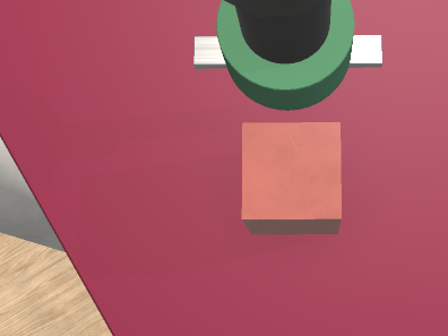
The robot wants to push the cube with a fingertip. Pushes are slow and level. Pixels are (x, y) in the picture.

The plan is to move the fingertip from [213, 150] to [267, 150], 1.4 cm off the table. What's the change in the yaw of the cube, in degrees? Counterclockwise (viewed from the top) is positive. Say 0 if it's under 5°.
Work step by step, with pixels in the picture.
In the picture, it goes mostly right.
The center of mass is at [293, 182]. Projected to the push's height, it's at [294, 187].
The push's line passes above the center of mass.
Pushing right, above the center of mass, turns it clockwise.
Answer: -20
